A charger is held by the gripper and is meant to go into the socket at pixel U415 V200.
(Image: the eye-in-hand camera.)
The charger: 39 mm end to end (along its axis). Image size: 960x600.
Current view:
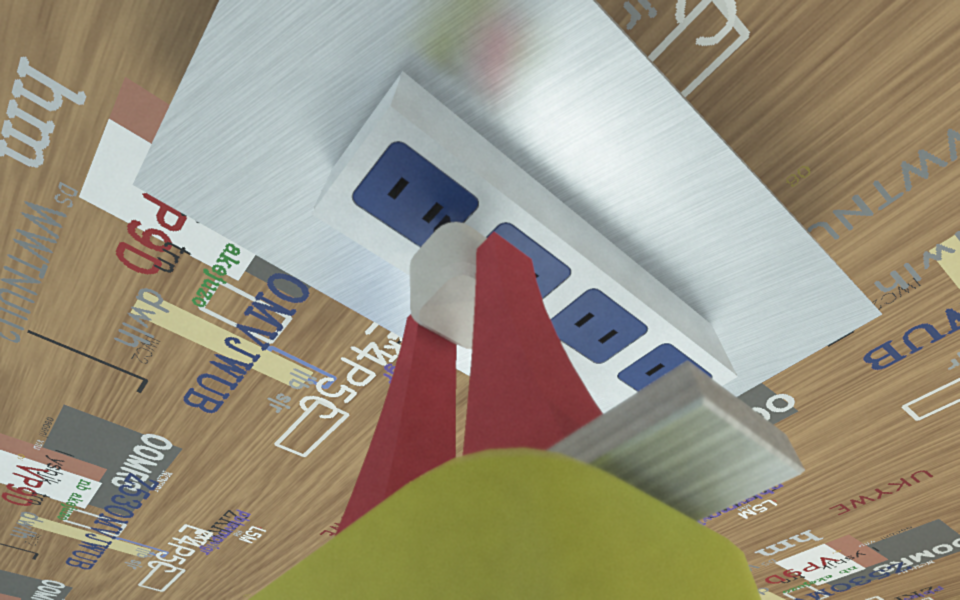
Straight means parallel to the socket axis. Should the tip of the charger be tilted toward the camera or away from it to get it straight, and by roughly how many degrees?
Toward the camera, 2°

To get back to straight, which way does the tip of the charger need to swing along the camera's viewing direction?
Toward the camera

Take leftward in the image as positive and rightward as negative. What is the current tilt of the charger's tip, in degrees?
6°

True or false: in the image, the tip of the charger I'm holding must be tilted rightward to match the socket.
True

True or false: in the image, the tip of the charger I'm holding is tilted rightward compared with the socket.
False

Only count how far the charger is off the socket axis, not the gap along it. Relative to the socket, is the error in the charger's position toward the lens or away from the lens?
Away from the lens

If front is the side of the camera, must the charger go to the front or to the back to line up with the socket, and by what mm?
To the front, 8.6 mm.

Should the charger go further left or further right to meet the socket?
left

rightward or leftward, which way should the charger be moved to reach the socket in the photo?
leftward
